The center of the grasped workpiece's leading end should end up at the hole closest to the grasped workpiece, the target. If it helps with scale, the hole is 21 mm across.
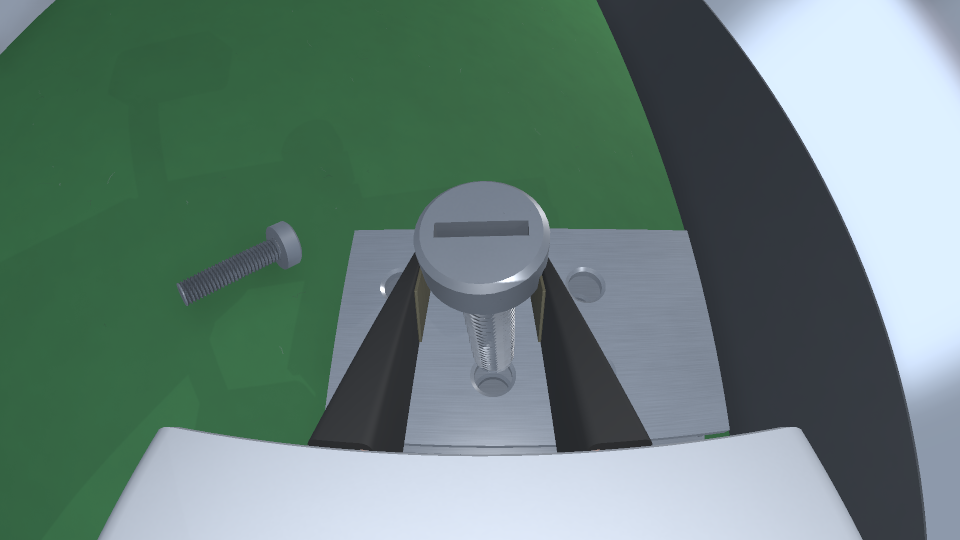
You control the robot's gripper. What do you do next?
It's lined up and straight, so push it straight in.

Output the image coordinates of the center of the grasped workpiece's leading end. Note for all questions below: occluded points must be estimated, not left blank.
(493, 353)

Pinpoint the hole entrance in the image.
(493, 375)

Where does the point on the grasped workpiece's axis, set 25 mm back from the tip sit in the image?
(491, 334)

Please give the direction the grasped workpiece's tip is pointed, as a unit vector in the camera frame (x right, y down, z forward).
[0.06, 0.49, 0.87]

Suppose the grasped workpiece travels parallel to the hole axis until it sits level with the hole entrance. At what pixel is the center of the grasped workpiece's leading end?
(493, 374)

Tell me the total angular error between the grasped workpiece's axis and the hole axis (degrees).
3
